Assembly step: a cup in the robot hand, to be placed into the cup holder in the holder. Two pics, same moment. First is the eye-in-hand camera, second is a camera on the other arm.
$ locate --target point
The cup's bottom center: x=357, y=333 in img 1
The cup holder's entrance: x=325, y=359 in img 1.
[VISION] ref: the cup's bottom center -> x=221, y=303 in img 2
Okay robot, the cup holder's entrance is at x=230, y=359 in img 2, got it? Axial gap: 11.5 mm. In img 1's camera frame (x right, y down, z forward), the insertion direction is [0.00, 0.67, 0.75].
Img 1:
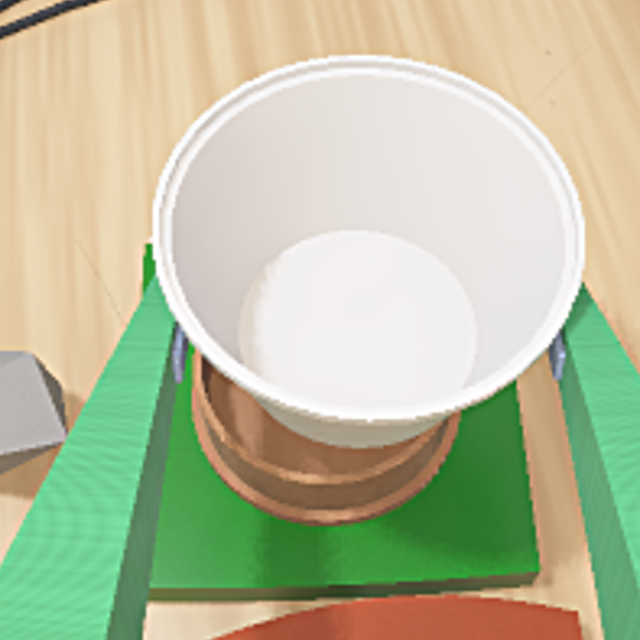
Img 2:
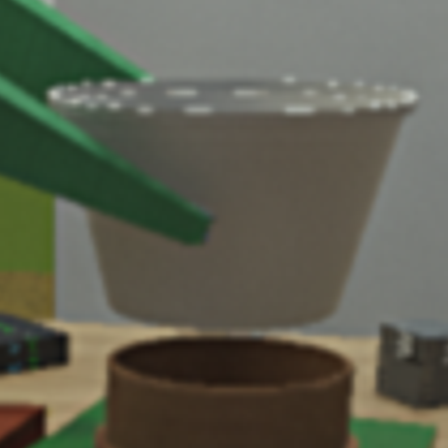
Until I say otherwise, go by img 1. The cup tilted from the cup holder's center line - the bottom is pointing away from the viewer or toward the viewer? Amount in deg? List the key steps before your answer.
Bottom at x=357, y=333
30 mm back along its center line: x=367, y=241
If it were straight, that would be at x=360, y=242
The difference has a component of 1.1 px away from the viewer
At about 5.61 px/mm, that's 1.1 / 5.61 = 0.2 mm
Its rear end leans asin(0.2 / 30) = 0° that way
Answer: 0°
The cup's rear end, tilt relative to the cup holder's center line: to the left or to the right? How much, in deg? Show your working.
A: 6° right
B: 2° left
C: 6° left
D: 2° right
Bottom at x=357, y=333
30 mm back along its center line: x=367, y=241
If it were straight, that would be at x=360, y=242
The difference has a component of 7.7 px to the right
At about 6.64 px/mm, that's 7.7 / 6.64 = 1.2 mm
Its rear end leans asin(1.2 / 30) = 2° that way, so its bottom points to the left
Answer: D
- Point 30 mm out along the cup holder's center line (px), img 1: x=323, y=277
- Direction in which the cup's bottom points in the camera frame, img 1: [-0.04, 0.67, 0.74]
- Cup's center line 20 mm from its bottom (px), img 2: x=226, y=191
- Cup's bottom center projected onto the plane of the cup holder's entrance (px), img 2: x=218, y=365
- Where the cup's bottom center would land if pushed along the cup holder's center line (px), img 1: x=356, y=361
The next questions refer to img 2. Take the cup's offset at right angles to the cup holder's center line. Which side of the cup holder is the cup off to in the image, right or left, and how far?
Left, 2.1 mm
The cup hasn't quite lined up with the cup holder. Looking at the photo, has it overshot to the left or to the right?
It has overshot to the left.
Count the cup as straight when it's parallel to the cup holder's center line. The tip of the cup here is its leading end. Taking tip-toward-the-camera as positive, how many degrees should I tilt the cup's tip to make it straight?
2 degrees
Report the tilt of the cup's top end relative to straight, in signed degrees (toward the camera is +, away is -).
+2°
